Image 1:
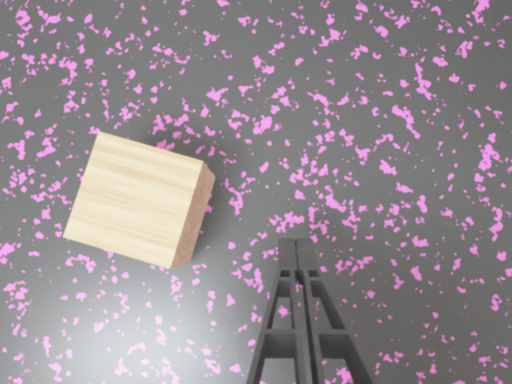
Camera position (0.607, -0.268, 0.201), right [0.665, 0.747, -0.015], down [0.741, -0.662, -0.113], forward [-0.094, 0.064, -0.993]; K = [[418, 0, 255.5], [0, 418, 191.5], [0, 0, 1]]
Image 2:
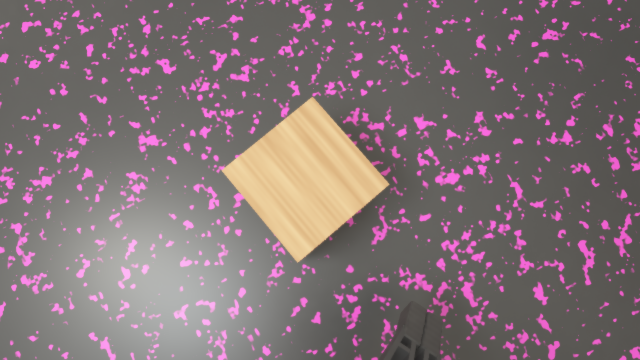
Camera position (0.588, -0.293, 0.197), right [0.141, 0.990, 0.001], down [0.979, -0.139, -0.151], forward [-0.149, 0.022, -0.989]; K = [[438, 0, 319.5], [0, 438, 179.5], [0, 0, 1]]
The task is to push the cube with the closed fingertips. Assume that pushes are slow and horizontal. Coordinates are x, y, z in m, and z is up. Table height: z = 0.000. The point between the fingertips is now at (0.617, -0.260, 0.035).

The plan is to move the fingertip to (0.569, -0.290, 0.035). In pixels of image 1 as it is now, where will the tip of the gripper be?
(156, 205)

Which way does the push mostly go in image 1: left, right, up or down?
left

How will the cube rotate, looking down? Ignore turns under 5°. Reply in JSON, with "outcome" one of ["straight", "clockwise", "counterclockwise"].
{"outcome": "straight"}
